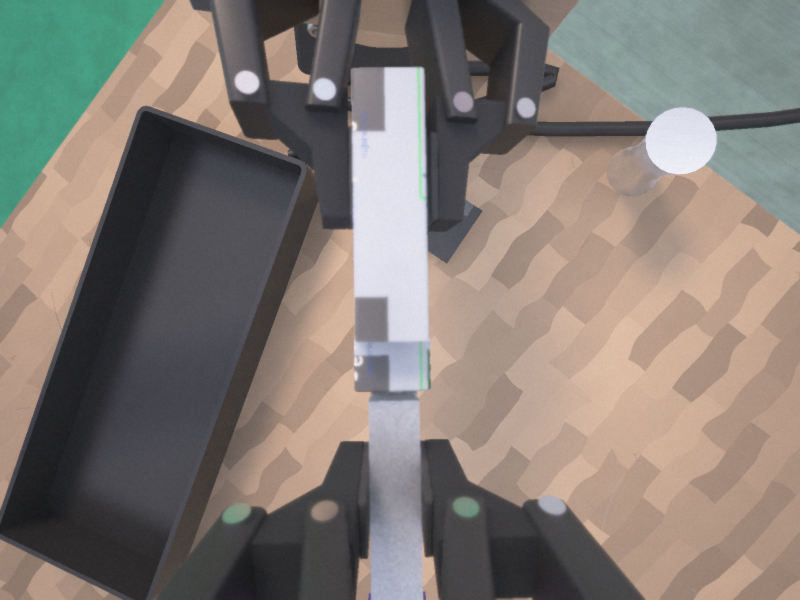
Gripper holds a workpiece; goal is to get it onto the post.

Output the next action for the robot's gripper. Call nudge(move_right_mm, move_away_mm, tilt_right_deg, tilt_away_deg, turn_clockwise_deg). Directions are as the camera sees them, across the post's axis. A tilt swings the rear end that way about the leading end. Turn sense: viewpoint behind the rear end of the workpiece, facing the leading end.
nudge(0.2, 0.3, 0, 0, 0)
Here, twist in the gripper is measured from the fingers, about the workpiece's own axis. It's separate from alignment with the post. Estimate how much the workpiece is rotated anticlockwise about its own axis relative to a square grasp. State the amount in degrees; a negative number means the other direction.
-9.7
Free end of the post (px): (393, 391)
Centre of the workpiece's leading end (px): (392, 384)
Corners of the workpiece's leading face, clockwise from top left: (360, 378), (425, 377), (431, 390), (353, 392)
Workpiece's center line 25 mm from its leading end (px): (391, 277)
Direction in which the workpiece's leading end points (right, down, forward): [0.02, 1.00, -0.03]
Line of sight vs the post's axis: 78.3°
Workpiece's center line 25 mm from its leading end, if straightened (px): (391, 277)
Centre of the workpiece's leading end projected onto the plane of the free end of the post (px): (393, 391)
